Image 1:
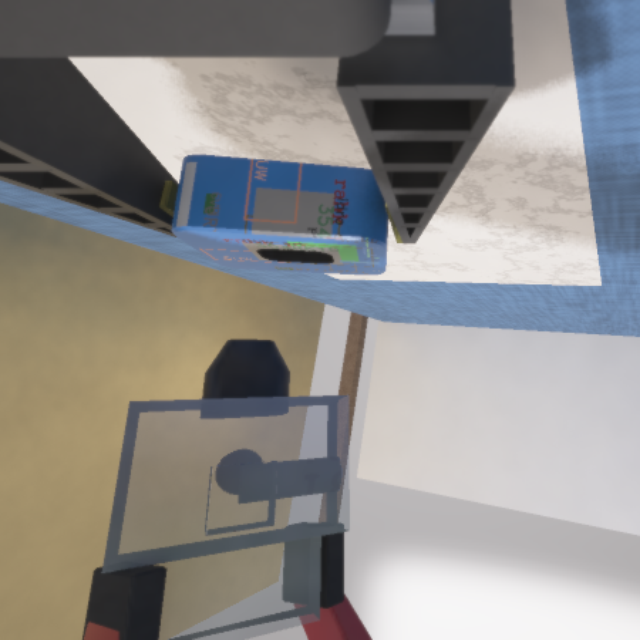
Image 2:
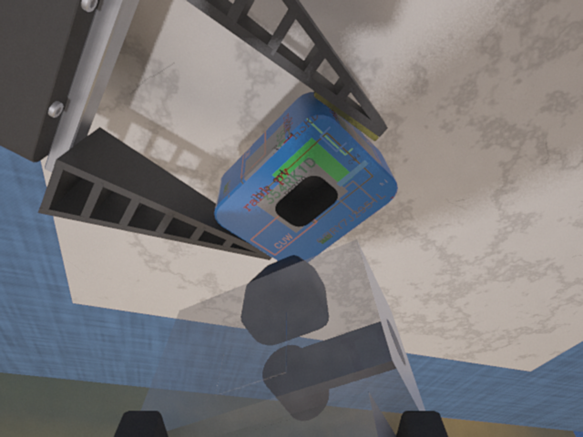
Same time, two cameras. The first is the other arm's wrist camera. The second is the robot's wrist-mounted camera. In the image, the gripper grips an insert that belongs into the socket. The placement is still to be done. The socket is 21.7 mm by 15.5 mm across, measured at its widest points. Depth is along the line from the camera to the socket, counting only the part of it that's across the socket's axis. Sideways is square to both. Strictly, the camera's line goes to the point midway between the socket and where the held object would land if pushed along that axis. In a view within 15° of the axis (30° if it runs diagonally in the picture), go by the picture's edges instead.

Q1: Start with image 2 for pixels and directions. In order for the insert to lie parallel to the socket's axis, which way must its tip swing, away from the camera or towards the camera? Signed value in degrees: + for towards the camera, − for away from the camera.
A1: 9.7
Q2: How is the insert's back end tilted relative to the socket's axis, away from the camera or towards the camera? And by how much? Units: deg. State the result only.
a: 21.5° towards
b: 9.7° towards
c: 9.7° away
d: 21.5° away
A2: b
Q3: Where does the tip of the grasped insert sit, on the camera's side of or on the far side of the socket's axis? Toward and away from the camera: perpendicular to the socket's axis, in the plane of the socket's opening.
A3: Far side
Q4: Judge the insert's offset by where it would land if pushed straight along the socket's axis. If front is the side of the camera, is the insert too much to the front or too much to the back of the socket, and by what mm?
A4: Too much to the back, 4.9 mm.
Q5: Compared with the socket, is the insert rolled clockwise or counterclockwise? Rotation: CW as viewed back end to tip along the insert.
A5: Clockwise
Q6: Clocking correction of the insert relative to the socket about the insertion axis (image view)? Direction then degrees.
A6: CCW 19.5 deg
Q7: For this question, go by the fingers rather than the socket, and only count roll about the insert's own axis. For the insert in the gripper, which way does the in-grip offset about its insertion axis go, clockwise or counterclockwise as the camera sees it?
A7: counterclockwise
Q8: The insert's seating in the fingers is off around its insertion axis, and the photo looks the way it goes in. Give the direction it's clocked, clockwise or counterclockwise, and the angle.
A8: counterclockwise, 26.5°
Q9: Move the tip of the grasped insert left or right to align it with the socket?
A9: Right
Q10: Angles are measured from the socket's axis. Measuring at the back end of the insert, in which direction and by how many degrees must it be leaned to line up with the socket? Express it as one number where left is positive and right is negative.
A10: -2.3°
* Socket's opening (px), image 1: [296, 256]
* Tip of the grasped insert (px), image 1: [250, 342]
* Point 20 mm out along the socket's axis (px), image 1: [290, 322]
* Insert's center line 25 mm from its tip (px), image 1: [243, 436]
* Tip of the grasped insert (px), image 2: [285, 270]
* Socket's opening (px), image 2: [306, 202]
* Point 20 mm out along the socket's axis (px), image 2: [312, 241]
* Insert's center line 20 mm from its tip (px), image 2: [284, 319]
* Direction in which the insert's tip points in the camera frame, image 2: [0.00, -0.49, 0.87]
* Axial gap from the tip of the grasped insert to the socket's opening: 26.4 mm
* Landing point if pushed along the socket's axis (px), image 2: [282, 216]
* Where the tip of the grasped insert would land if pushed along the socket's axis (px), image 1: [260, 253]
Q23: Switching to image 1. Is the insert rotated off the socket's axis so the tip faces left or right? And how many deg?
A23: 2.4° left
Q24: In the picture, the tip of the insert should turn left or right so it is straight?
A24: right
